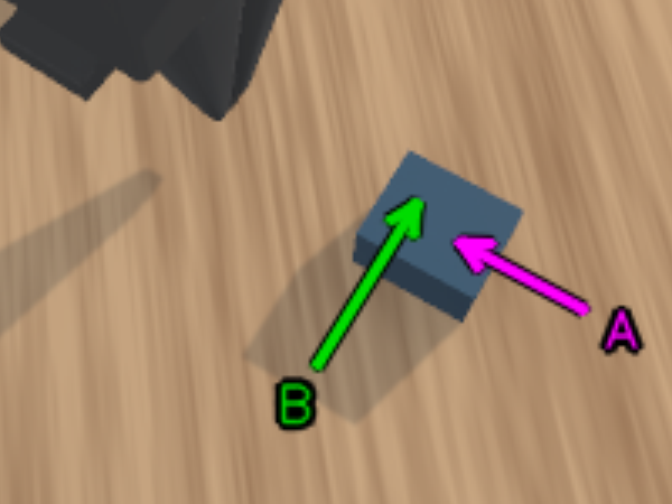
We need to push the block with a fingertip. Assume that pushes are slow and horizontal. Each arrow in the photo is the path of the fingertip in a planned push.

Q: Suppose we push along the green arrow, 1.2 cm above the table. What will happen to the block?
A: It slides, and turns clockwise by about 50° (seen from above).

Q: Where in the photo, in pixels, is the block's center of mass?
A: (435, 236)

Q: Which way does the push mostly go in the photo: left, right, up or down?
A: up

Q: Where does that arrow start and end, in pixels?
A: From (317, 365) to (416, 204)
